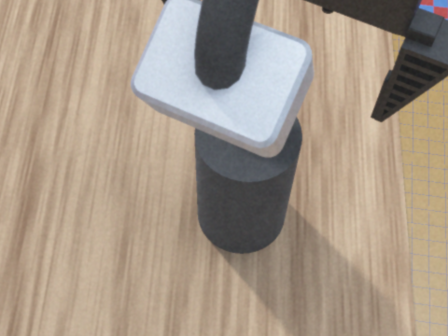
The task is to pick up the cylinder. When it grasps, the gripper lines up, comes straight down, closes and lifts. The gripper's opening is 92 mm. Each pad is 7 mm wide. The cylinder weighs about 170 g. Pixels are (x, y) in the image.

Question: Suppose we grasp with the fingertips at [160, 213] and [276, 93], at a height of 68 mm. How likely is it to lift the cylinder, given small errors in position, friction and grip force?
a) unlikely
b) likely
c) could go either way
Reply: c
